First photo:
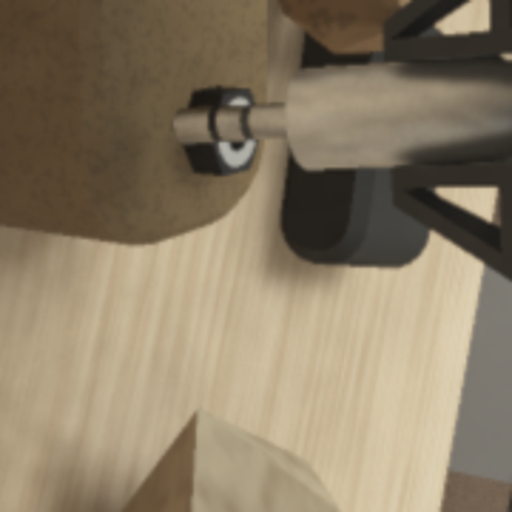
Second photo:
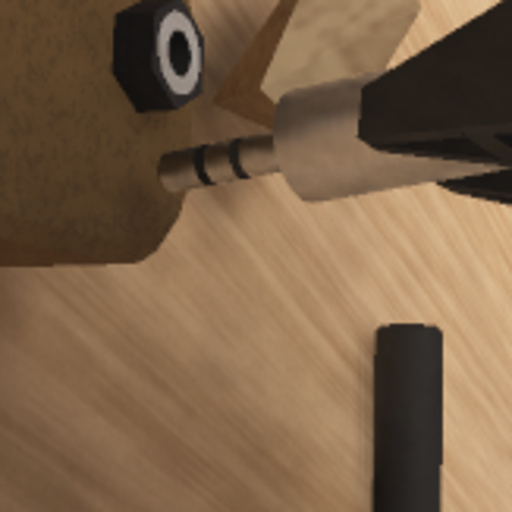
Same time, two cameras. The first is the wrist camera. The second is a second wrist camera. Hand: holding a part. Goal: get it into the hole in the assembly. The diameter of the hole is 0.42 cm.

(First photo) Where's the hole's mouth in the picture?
(237, 132)
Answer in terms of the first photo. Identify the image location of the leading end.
(178, 126)
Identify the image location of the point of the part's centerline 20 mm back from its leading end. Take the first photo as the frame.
(365, 116)
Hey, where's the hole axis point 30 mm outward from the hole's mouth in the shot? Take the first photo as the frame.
(497, 160)
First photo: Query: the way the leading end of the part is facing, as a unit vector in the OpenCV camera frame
[-0.95, 0.03, 0.31]
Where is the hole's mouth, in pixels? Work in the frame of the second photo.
(179, 53)
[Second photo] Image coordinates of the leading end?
(165, 173)
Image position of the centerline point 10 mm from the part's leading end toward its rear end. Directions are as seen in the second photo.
(263, 154)
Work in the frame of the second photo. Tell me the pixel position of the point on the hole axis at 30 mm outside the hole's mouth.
(503, 28)
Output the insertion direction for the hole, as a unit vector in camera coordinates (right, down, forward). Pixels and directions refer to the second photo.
[-0.95, 0.03, 0.30]
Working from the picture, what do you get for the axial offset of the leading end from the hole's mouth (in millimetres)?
0.3
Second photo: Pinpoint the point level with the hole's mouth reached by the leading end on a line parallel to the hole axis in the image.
(162, 173)
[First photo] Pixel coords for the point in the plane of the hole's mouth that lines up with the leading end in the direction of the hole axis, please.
(175, 125)
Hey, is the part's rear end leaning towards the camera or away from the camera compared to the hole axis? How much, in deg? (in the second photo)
6° towards
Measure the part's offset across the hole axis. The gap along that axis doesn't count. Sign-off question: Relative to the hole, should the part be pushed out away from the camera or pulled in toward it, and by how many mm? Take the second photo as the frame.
Out away from the camera, 4.8 mm
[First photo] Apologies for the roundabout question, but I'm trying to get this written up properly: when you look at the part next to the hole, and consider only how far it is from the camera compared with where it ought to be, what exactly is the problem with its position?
It's too close to the camera
